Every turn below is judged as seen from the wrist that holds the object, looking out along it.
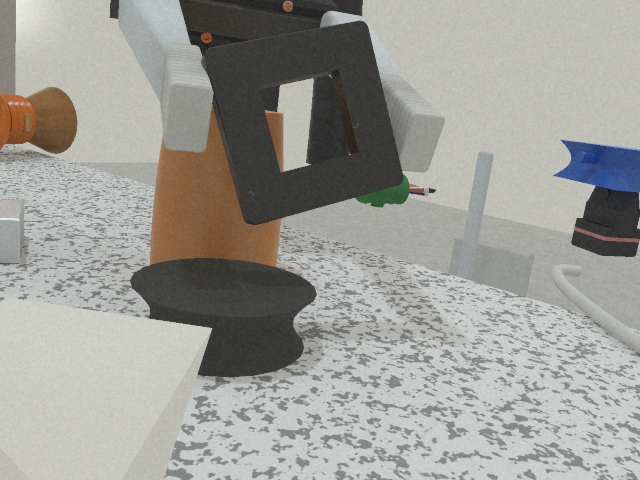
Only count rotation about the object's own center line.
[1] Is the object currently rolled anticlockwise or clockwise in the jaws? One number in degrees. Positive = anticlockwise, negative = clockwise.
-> -18
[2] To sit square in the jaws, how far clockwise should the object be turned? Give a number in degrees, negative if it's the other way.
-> -18
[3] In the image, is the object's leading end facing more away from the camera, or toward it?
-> toward
